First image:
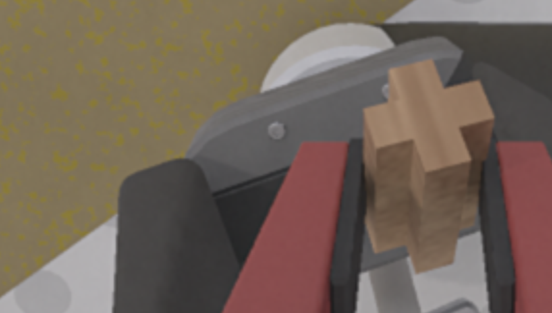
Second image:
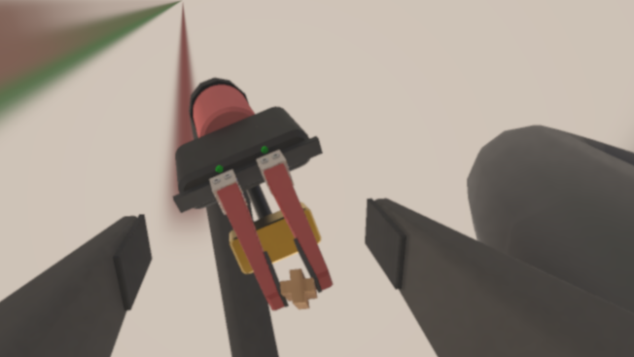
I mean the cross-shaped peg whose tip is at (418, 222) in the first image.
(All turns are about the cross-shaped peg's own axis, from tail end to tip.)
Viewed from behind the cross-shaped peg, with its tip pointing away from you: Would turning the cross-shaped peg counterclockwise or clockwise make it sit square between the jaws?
Clockwise

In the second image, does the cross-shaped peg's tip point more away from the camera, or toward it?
Toward

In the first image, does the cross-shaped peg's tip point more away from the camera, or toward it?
Away

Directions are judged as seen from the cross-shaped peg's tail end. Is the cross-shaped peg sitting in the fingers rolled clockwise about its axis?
No

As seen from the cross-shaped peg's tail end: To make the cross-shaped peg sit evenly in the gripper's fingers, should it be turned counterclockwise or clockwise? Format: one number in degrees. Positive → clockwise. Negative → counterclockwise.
18
